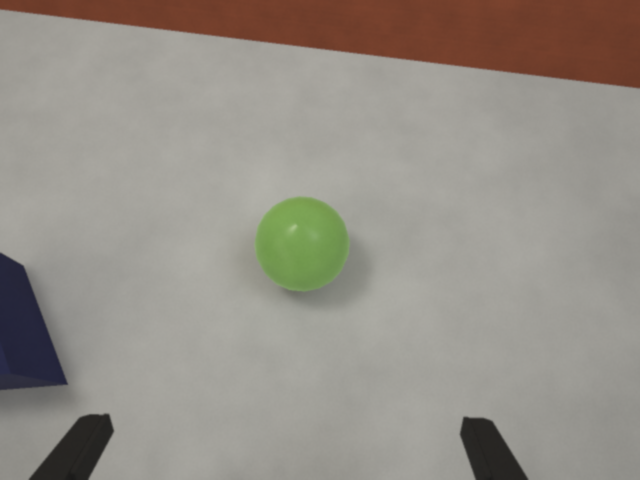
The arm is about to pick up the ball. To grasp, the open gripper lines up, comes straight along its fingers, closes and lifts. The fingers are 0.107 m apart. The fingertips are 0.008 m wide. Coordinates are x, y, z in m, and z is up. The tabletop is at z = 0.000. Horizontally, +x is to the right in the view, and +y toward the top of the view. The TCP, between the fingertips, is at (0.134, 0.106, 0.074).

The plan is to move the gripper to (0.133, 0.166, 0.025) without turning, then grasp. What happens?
A finger catches its edge, and pushes it aside.

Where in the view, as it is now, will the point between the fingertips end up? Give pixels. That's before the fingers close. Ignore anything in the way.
(296, 286)
